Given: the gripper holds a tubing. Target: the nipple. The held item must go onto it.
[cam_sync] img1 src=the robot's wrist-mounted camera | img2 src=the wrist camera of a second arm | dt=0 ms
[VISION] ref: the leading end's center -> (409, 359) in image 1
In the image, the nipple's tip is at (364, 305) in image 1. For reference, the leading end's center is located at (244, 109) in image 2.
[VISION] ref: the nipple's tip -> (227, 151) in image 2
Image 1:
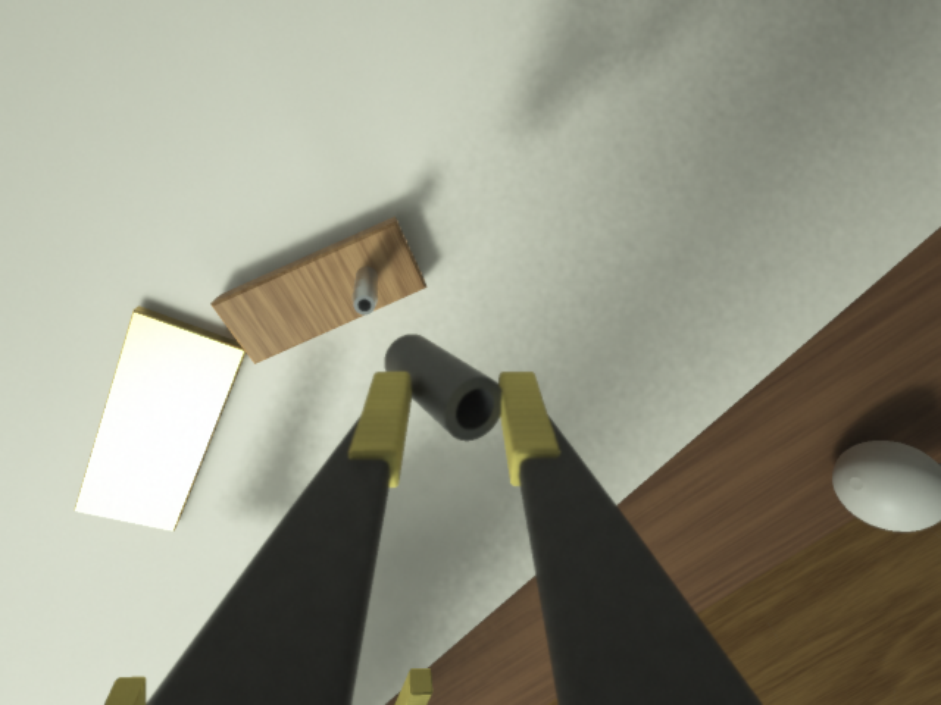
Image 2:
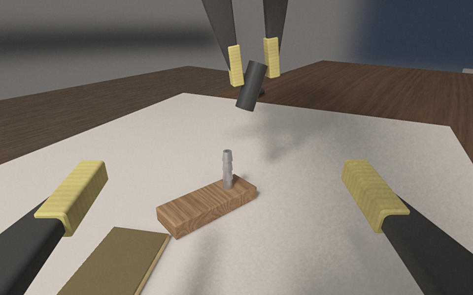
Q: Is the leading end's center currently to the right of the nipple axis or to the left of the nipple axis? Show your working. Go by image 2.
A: Leading end at (244, 109), nipple at (227, 151)
Gap along the axis ≈ 29.3 mm
Pushed straight on, it lands at (243, 150)
Its miss has a component of 16.2 px right
Scale that way ≈ 1.49 px/mm
Offset = 16.2 / 1.49 = 10.9 mm
Final answer: Right

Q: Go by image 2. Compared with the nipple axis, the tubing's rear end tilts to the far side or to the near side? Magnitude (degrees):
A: 12 degrees to the far side

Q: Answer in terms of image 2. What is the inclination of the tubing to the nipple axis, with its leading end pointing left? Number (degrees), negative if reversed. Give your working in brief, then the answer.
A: Leading end at (244, 109)
20 mm back along its center line: (254, 77)
If it were straight, that would be at (244, 76)
The difference has a component of 9.7 px right
At about 1.65 px/mm, that's 9.7 / 1.65 = 5.9 mm
Its rear end leans asin(5.9 / 20) = 17° that way, so its leading end points left
Final answer: 17
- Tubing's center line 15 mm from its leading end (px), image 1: (439, 381)
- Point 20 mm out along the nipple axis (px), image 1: (362, 333)
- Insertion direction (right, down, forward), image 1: [-0.19, -0.43, 0.89]
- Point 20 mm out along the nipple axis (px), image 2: (227, 122)
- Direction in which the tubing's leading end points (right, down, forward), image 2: [-0.30, 0.93, 0.21]
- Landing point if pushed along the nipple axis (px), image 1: (402, 314)

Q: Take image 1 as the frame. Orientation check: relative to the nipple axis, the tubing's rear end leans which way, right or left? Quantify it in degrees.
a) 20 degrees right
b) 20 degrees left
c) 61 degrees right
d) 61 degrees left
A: a

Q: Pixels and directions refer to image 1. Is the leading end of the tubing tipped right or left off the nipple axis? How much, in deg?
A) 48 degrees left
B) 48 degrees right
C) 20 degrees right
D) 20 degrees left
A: D
